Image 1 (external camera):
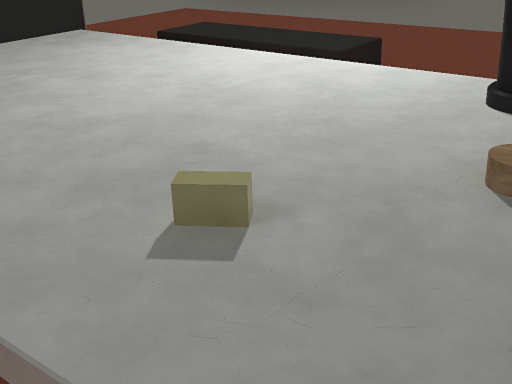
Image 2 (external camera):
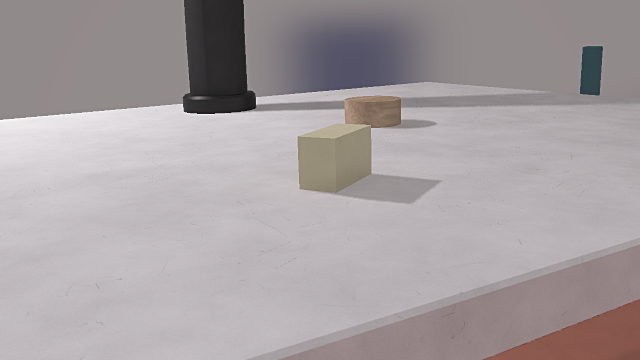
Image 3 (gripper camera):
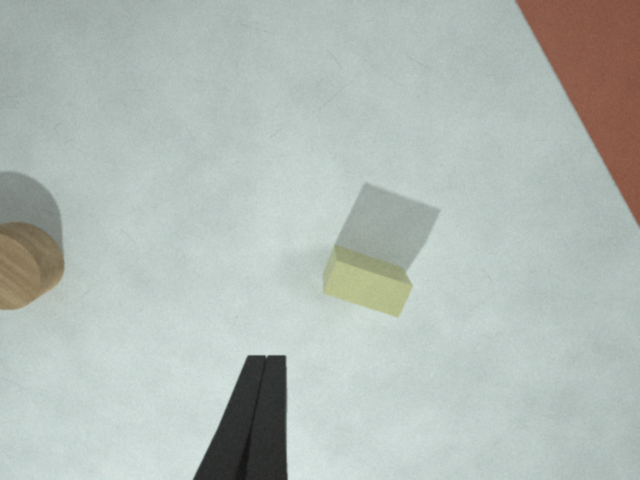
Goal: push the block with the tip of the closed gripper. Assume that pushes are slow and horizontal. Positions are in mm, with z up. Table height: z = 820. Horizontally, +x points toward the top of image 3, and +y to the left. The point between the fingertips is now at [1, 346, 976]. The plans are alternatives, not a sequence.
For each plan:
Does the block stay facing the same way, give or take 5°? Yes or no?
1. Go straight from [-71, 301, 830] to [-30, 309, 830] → No
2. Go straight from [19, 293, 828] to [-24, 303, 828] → No
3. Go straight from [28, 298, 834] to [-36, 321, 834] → No
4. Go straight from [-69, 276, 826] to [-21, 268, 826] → No
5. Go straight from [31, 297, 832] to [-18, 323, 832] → No
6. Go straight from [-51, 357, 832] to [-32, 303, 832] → No
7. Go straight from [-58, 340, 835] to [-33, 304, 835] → No
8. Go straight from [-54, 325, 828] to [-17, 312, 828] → No
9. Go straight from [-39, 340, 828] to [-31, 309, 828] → No
